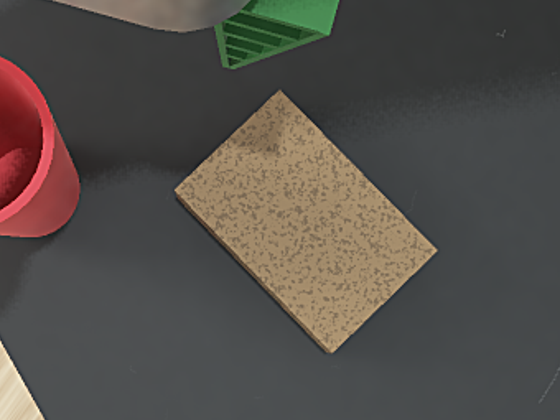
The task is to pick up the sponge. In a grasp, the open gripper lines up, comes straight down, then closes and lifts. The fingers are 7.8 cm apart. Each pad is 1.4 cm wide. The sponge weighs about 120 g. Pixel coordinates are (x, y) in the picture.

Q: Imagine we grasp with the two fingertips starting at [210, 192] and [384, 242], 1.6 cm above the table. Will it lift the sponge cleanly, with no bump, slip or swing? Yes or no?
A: No
